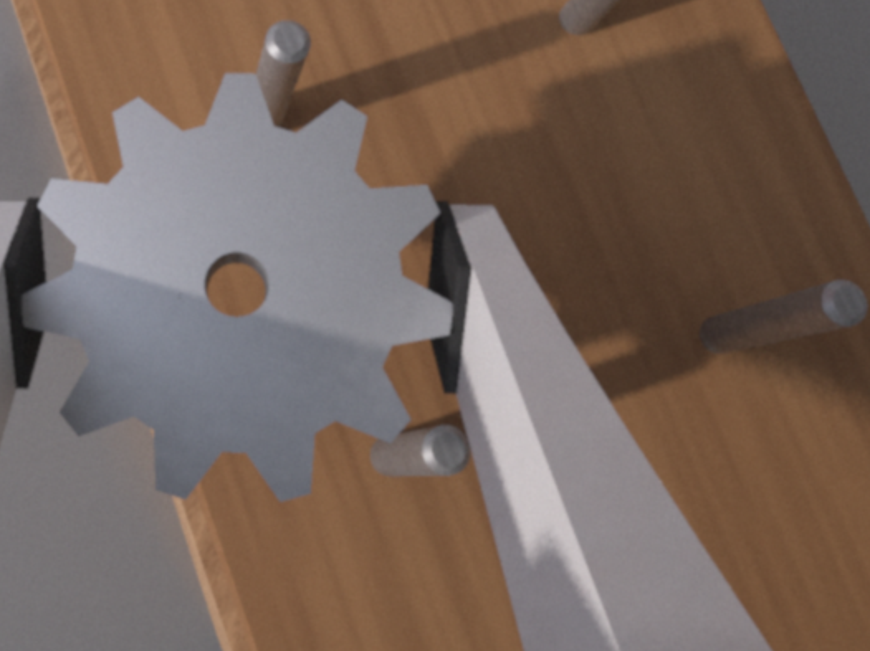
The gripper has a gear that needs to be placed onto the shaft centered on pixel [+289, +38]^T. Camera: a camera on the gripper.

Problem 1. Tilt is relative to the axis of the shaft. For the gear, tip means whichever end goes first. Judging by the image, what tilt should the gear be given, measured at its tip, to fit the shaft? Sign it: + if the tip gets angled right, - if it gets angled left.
-2°

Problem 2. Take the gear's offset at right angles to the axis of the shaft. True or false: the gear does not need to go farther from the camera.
False

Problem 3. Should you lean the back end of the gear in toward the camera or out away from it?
away
